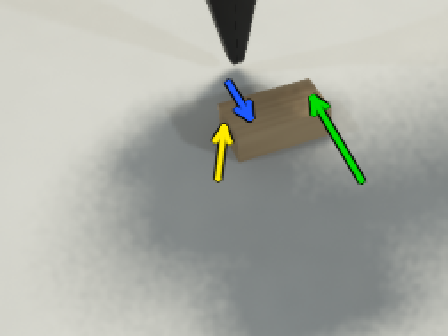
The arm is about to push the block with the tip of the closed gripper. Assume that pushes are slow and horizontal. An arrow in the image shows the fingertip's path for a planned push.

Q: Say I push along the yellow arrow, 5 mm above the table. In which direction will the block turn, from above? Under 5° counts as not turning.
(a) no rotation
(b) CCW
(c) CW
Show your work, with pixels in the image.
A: The push goes from (218, 178) to (223, 127).
In the image, it goes mostly up.
The center of mass is at (275, 119).
The push's line passes left of the center of mass.
Pushing up, left of the center of mass, turns it clockwise.
Answer: c
